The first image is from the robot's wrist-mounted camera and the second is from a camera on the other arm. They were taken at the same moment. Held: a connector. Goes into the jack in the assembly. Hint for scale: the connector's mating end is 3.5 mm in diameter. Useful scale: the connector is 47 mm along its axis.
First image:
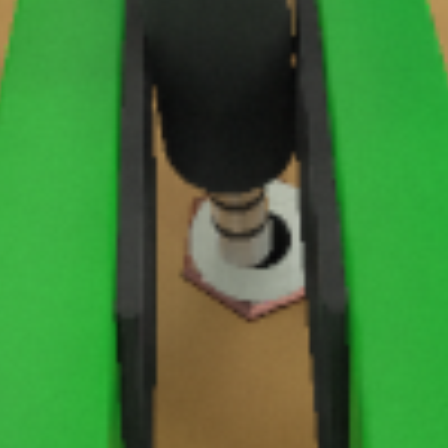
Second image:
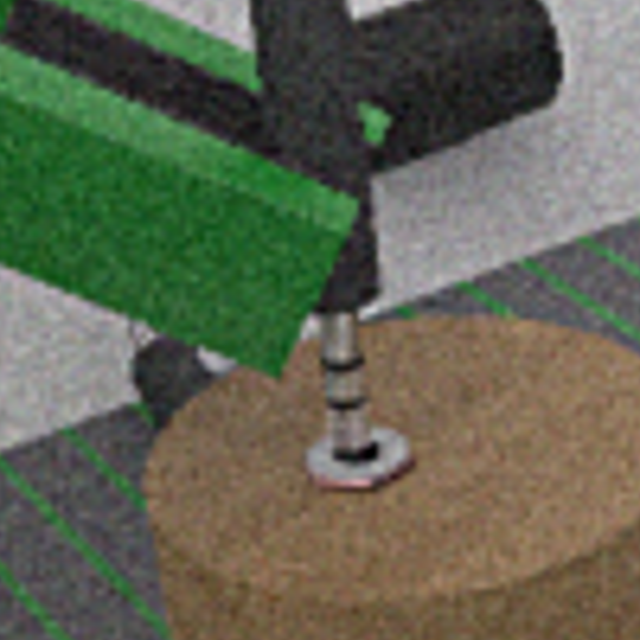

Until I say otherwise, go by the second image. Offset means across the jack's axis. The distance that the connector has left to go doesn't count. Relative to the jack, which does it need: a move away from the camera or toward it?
toward
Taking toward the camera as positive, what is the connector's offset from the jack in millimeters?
-1.0 mm
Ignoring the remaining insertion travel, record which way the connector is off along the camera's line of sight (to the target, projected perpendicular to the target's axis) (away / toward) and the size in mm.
Away, 1.0 mm
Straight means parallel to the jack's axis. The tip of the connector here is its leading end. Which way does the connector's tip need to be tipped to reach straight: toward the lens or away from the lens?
Away from the lens, by 2.4°.
